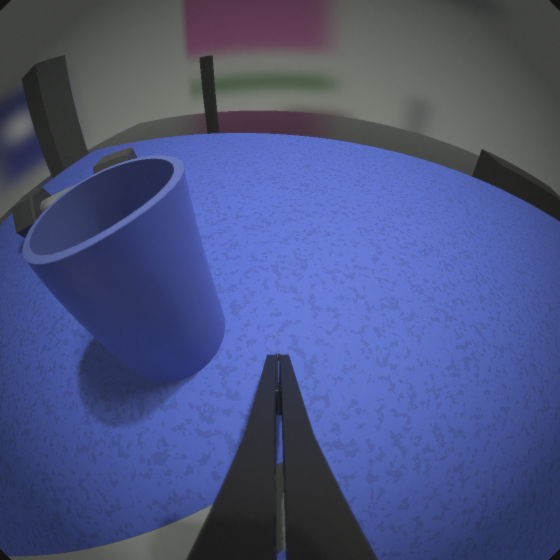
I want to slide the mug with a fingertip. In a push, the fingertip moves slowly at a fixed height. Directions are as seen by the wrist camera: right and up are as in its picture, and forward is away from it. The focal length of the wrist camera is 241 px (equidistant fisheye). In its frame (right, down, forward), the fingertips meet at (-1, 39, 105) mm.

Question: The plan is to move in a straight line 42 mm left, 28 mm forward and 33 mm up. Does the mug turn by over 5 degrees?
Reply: Yes

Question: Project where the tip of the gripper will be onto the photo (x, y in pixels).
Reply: (205, 290)
